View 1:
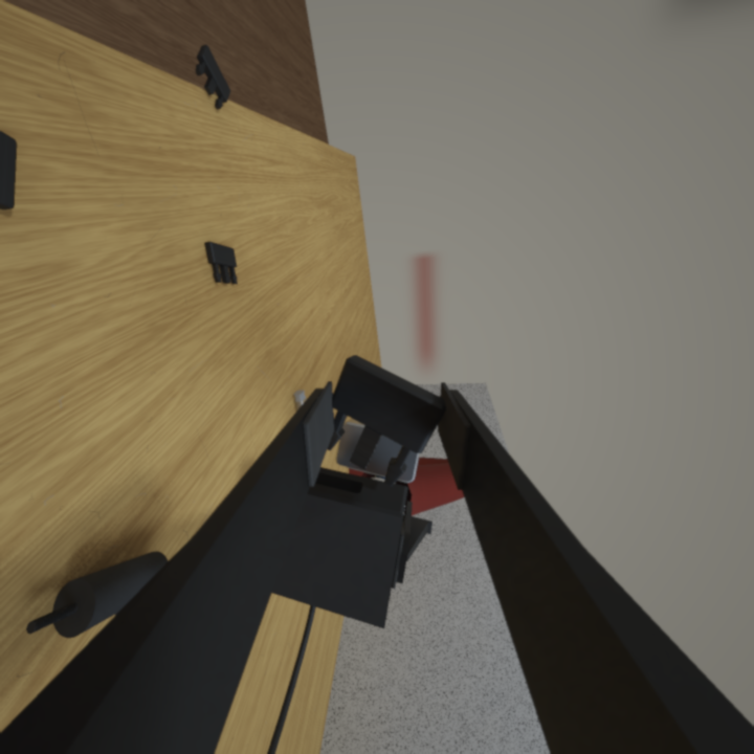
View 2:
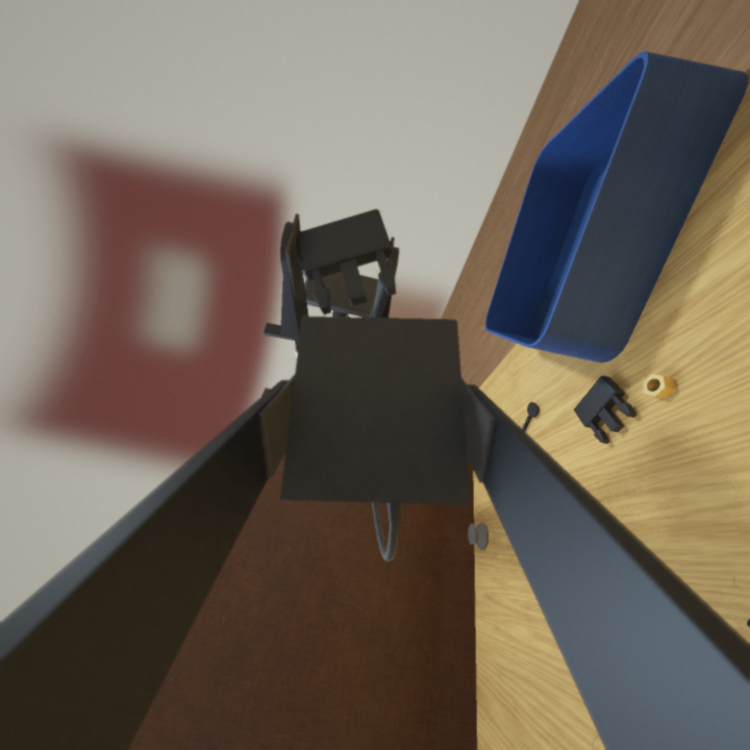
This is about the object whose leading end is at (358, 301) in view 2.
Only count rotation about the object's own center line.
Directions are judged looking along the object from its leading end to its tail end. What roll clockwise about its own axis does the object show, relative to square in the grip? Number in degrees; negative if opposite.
-17

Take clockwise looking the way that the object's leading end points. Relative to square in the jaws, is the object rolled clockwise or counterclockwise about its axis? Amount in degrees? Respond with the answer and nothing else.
Clockwise, 17°

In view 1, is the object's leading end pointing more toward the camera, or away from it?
Away

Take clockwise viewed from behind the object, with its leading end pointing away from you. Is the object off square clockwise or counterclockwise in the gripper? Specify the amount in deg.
Clockwise, 17°
